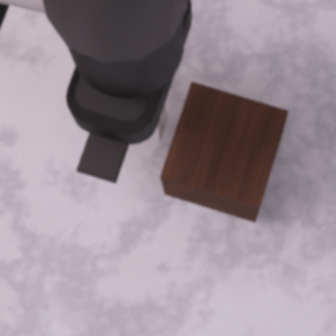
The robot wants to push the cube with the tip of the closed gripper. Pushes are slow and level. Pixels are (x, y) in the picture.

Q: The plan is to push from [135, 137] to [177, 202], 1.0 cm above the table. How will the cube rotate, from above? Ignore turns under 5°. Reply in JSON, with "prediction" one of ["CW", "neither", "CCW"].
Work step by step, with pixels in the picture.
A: In the picture, it goes mostly down.
The center of mass is at [224, 154]. Projected to the push's height, it's at [224, 160].
The push's line passes left of the center of mass.
Pushing down, left of the center of mass, turns it counterclockwise.
Answer: {"prediction": "CCW"}
